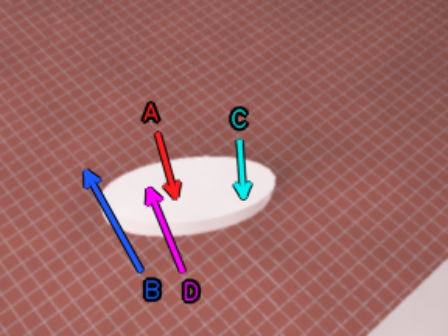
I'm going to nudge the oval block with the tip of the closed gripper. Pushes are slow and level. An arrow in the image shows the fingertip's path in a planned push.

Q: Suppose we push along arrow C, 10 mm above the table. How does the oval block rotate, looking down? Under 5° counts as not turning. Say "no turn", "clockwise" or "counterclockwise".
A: clockwise
